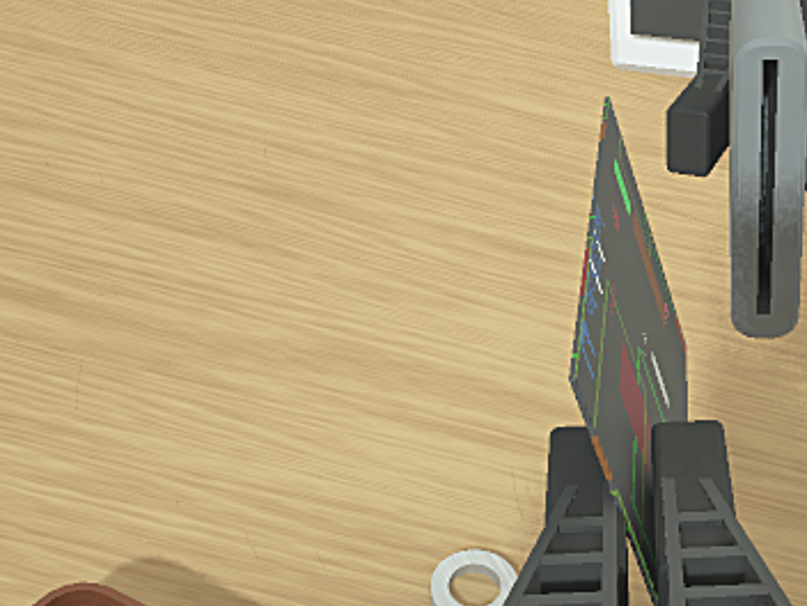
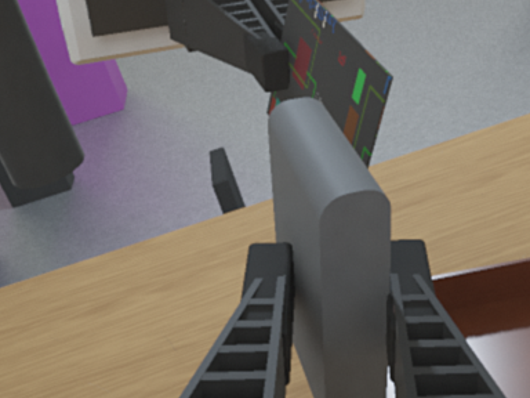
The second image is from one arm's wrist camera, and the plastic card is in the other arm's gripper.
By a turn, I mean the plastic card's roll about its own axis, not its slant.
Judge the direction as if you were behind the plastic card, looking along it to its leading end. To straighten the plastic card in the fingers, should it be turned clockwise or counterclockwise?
Clockwise

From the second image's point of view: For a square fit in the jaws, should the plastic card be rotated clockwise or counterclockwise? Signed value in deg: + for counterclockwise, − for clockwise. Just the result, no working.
14

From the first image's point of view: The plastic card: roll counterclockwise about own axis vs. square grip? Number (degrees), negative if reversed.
14
